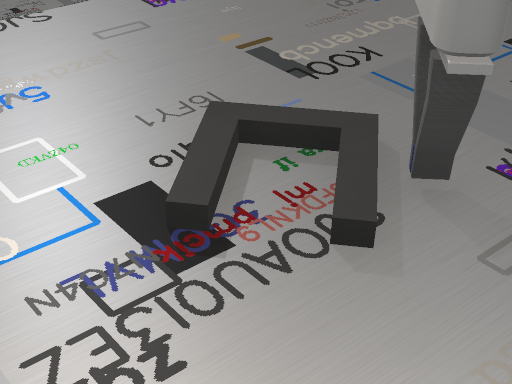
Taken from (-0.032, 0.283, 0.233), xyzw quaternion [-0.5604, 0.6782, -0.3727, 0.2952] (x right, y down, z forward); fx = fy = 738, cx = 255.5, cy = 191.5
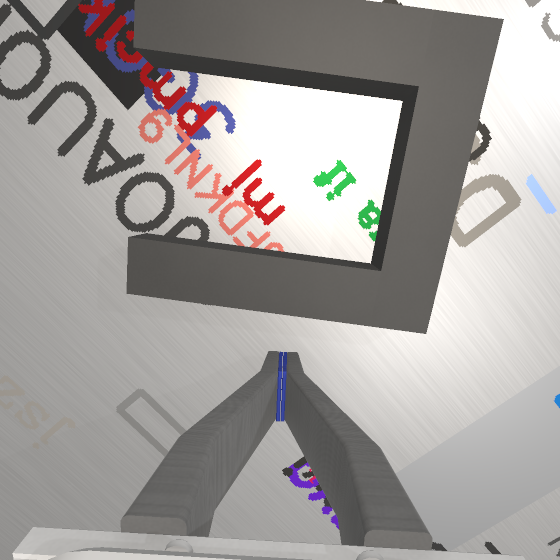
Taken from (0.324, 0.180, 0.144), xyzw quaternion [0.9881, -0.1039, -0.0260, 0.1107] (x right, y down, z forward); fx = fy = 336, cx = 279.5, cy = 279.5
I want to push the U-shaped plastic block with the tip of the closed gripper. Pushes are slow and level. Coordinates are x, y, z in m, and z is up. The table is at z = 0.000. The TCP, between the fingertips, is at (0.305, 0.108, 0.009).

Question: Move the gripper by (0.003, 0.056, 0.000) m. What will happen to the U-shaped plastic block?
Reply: It slides, and turns clockwise by about 10° (seen from above).
